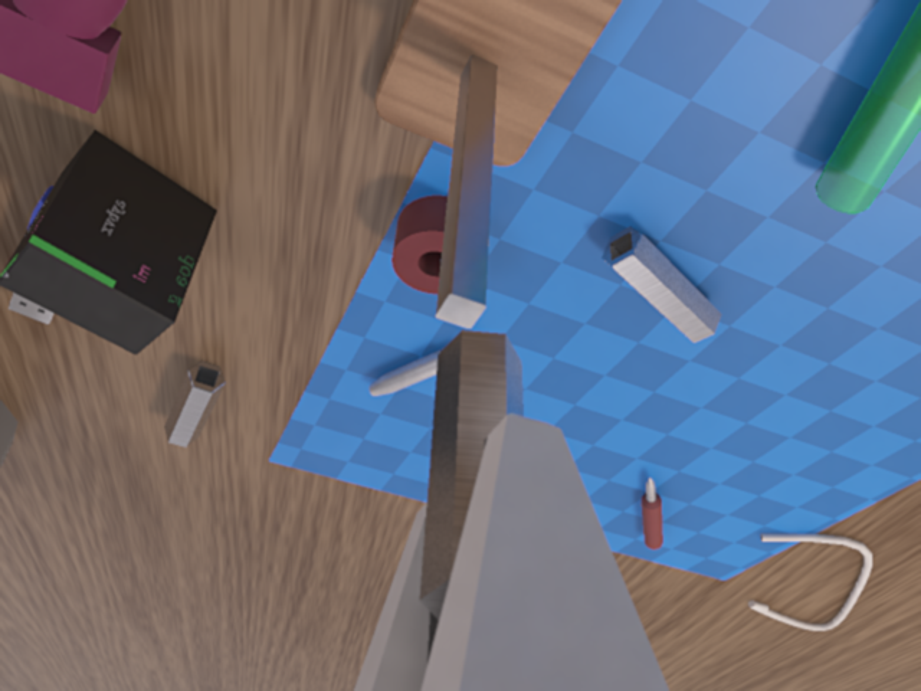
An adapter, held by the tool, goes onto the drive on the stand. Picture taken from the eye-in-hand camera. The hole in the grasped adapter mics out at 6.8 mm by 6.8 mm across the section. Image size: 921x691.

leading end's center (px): (479, 356)
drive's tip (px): (460, 311)
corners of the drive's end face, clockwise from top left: (450, 293), (486, 306), (470, 329), (434, 317)
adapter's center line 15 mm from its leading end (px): (478, 433)
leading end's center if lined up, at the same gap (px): (457, 355)
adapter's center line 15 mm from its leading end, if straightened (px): (475, 440)
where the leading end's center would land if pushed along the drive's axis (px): (482, 313)

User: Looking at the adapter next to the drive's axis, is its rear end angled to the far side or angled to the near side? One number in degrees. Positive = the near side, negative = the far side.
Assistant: 7

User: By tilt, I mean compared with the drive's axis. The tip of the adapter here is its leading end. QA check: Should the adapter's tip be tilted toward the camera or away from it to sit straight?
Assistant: The tip should be tilted 7° toward the camera.

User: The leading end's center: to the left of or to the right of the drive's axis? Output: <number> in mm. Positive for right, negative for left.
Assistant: 3.5

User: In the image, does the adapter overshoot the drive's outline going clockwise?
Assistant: No.

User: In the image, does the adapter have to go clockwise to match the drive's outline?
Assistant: Yes.
